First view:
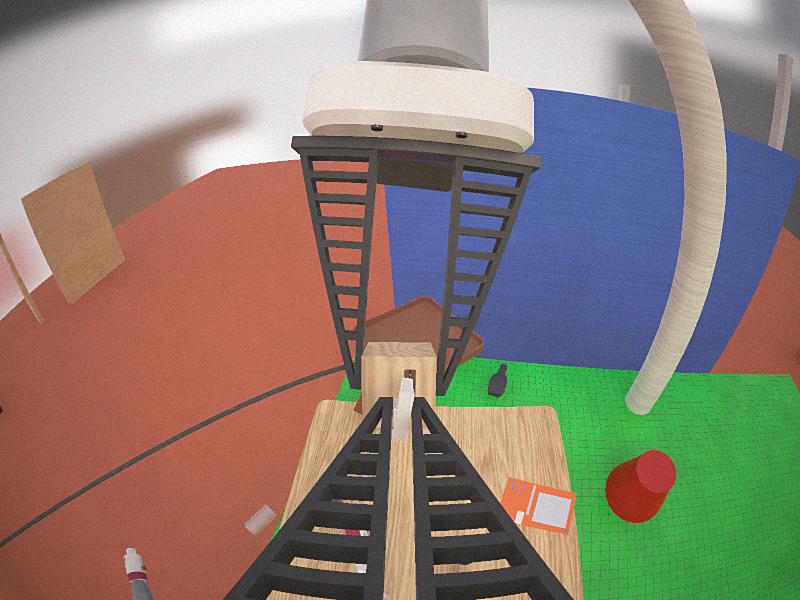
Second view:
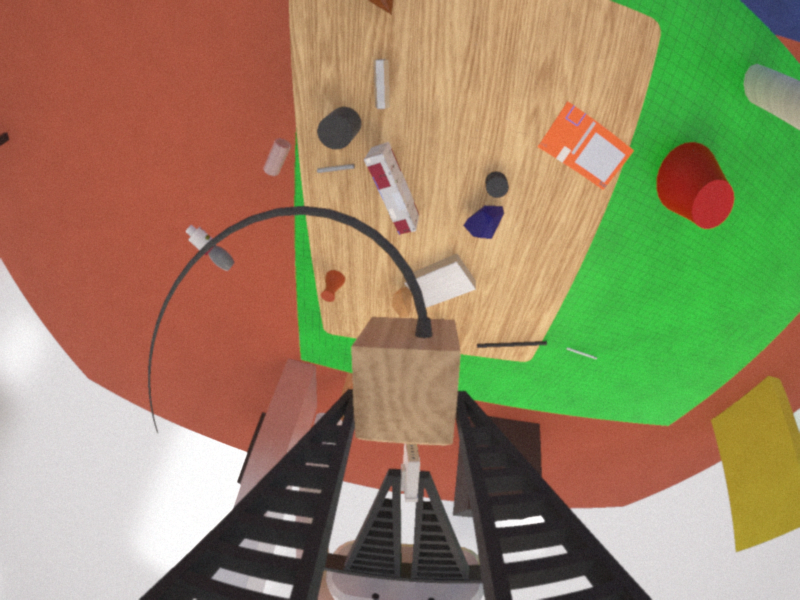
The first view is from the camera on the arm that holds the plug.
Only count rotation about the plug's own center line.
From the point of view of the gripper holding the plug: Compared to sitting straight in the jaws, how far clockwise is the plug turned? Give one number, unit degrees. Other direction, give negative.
9.9
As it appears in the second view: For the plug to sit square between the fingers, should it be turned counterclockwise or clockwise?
Clockwise
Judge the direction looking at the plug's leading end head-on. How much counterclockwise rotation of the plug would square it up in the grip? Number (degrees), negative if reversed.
-9.9
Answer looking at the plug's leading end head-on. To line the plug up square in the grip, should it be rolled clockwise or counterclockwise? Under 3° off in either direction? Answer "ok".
Clockwise
